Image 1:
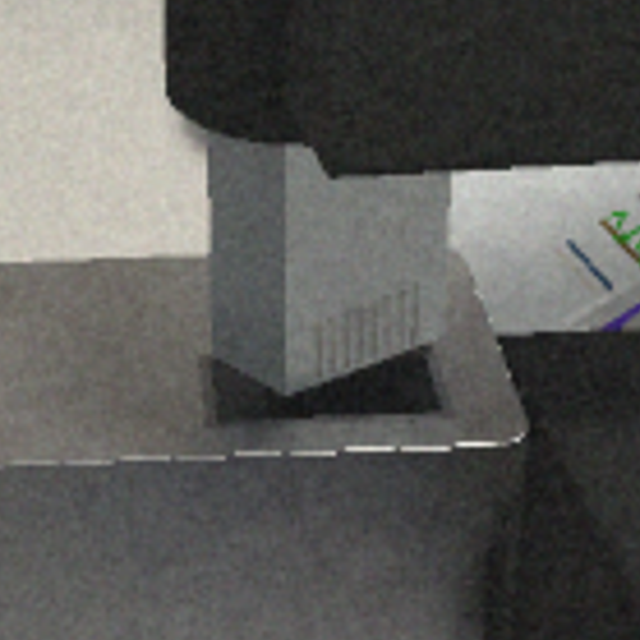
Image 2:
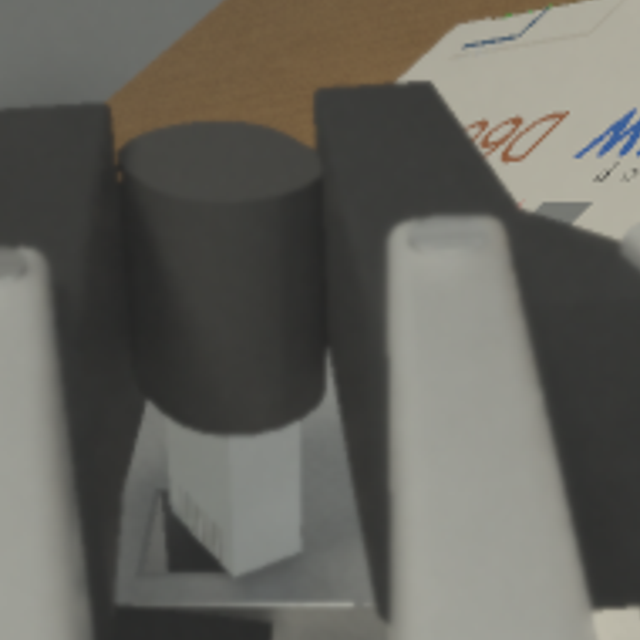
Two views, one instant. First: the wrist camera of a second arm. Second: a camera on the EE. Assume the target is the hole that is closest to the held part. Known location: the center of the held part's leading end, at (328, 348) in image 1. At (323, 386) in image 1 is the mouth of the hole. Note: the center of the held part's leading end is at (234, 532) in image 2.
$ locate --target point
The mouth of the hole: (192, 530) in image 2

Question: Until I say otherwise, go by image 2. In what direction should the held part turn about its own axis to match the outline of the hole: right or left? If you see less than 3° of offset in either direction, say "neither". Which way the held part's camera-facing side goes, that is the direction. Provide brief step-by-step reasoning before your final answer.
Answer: Across its tip, its midline runs from (190, 548) to (277, 517)
Matched to the hole, that would run from (185, 532) to (284, 533)
So it's rolled about 34° right
=> left
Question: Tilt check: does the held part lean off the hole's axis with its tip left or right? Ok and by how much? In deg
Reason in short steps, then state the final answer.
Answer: Tip at (234, 532)
30 mm back along its center line: (222, 222)
If it were straight, that would be at (214, 223)
The difference has a component of 7.8 px right
At about 12.46 px/mm, that's 7.8 / 12.46 = 0.6 mm
Its back end leans asin(0.6 / 30) = 1° that way, so its tip points left
=> left, 1°
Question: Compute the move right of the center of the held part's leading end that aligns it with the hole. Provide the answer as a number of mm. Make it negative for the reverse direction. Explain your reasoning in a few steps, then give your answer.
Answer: Tip at (234, 532), hole at (192, 530)
Gap along the axis ≈ 0.3 mm
Pushed straight in, it lands at (234, 535)
Its miss has a component of 42.3 px right
Scale that way ≈ 11.28 px/mm
Offset = 42.3 / 11.28 = 3.8 mm
=> -3.8
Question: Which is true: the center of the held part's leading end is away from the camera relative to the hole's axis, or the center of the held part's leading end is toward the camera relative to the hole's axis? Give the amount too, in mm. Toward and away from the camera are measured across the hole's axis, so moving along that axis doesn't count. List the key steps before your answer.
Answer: Image 2: tip at (234, 532), hole at (192, 530)
Image 1: tip at (328, 348), hole at (323, 386)
Let g be the gap along the axis, d the offset away from image 2's camera, and s the offset to the right in image 2
s ≈ 3.7 mm
In image 2 it looks -0.5 mm out along the axis: 0.82 g + 0.58 d - 0.01 s = -0.5
In image 1 it looks 0.2 mm across the axis (right is positive): -0.97 d - 0.25 s = 0.2
Solving: g = 0.3 mm, d = -1.2 mm
=> toward, 1.2 mm
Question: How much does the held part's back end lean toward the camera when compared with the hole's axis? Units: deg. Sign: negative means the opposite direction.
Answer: 0
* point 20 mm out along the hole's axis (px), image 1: (330, 31)
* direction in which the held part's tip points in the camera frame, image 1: [0.03, 0.84, 0.53]
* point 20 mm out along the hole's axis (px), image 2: (176, 332)
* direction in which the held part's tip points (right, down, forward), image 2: [0.02, 0.91, 0.41]
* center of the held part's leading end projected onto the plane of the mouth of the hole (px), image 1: (328, 353)
